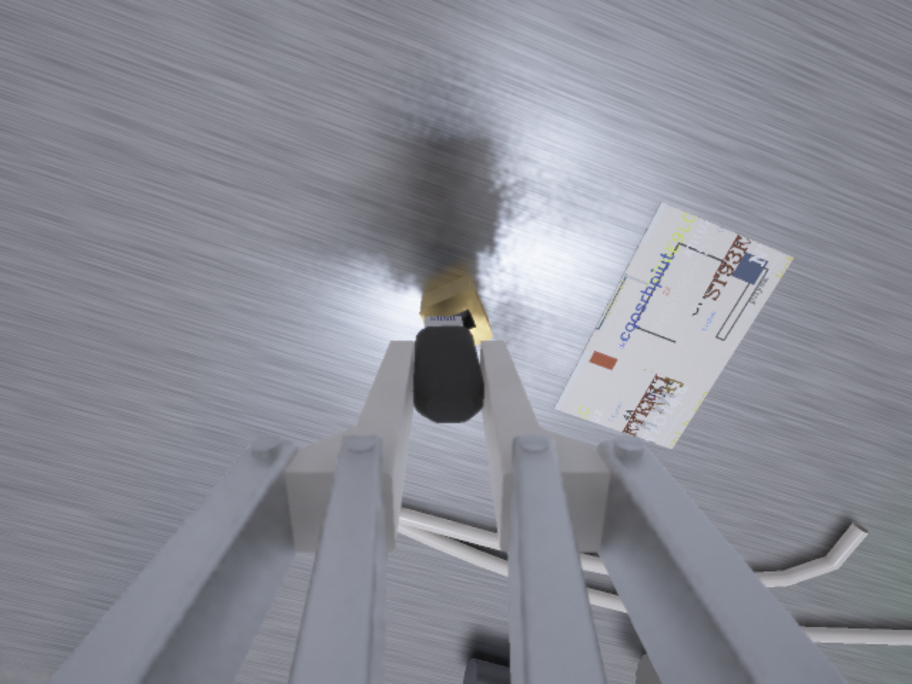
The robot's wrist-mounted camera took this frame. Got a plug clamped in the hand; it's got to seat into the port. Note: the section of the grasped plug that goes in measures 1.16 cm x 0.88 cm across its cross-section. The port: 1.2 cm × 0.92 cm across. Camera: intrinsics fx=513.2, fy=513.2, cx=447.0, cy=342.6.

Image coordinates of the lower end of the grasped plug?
[442, 326]
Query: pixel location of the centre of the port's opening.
[456, 324]
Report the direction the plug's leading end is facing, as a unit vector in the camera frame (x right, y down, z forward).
[-0.04, -0.39, 0.92]
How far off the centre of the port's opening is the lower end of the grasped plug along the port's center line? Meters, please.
0.0104 m
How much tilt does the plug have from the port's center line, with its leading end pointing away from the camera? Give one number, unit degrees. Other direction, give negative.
-1
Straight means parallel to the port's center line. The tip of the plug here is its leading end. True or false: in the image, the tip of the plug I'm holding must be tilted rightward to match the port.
True
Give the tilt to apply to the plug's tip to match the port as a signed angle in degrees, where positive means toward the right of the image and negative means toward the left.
+2°
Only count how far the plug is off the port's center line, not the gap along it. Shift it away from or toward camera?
Away
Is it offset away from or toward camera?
Toward
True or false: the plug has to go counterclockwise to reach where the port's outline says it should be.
True.
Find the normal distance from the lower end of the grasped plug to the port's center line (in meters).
0.0057 m
